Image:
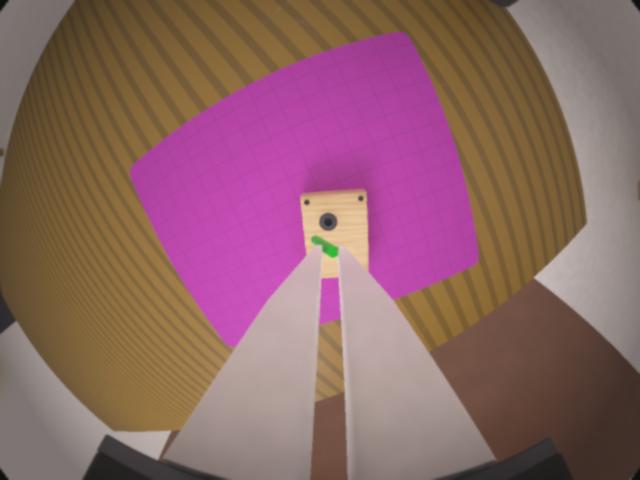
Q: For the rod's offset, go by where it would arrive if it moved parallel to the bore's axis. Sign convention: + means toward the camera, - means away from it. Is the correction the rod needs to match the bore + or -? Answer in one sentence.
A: The correction is +.
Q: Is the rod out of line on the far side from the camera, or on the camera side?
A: On the far side from the camera, 2 mm.
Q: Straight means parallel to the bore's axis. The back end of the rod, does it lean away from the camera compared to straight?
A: No
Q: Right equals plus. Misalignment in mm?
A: -9 mm
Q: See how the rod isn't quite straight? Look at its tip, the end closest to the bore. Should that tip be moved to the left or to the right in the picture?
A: Right
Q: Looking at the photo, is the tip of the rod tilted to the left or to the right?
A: To the left.
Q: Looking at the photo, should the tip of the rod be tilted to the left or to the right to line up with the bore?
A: To the right.
